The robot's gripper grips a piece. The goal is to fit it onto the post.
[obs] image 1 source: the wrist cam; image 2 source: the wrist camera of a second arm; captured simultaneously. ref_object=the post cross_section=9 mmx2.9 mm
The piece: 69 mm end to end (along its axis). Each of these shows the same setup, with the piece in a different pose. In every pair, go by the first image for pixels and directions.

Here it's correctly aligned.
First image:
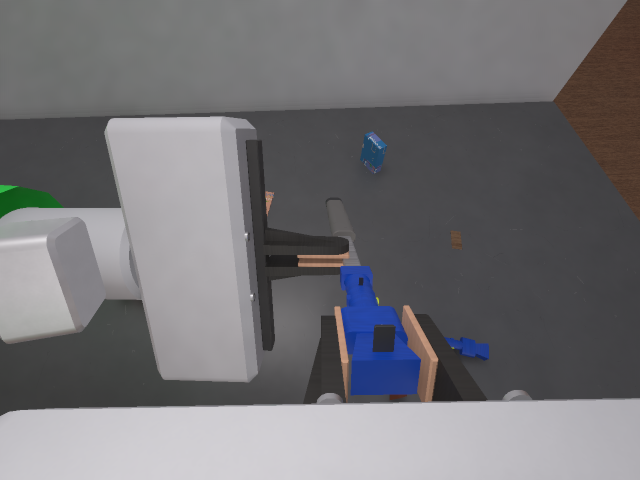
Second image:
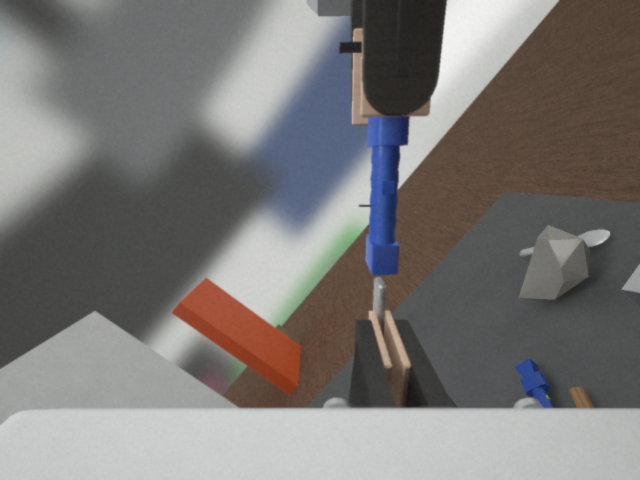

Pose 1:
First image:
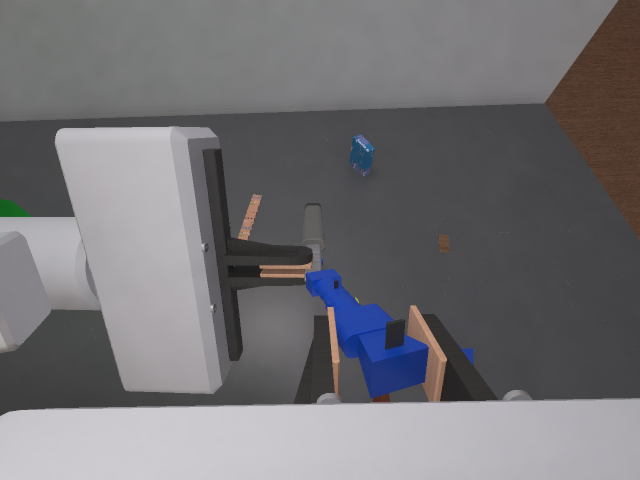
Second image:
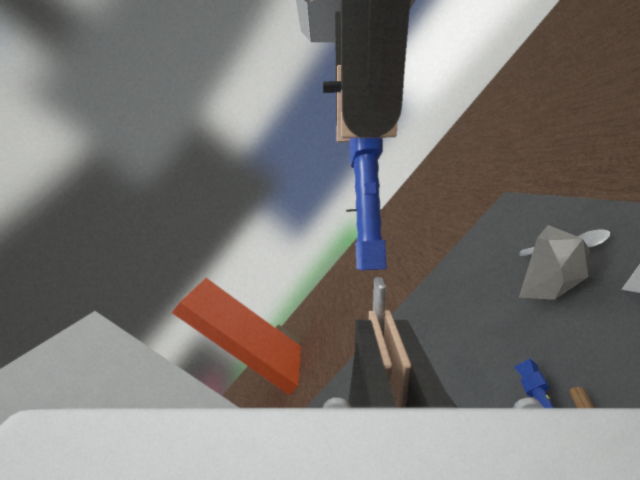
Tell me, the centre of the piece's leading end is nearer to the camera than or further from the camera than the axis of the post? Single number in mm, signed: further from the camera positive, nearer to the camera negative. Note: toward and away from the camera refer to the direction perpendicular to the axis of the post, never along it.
-2.7

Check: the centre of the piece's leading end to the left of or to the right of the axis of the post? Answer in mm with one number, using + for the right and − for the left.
3.2

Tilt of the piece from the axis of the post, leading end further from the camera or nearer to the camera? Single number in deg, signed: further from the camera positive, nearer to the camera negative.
1
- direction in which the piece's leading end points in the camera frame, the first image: [-0.33, -0.29, 0.90]
